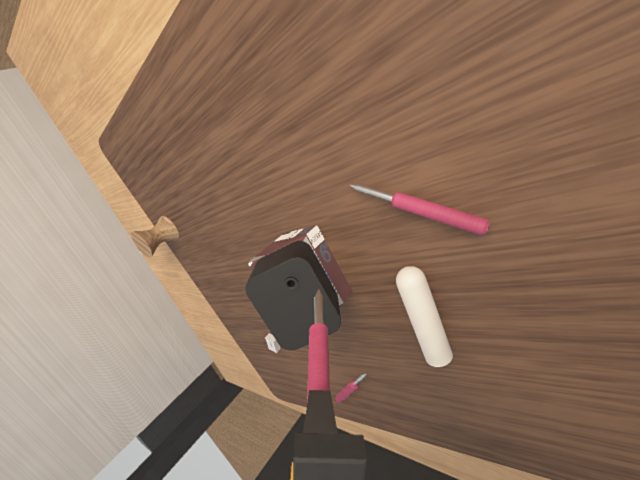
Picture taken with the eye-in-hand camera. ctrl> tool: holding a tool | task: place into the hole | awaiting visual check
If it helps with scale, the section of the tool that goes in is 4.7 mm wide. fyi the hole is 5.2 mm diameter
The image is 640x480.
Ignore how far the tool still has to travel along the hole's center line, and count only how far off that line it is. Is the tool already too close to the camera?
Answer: Yes

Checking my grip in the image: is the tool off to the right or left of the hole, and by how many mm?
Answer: Right, 17.7 mm

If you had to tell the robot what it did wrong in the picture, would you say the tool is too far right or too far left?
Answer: I'd say it's too far right.

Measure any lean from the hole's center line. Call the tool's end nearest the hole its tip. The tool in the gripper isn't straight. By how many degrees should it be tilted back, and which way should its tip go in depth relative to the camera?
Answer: 11.6°, tip away from the camera
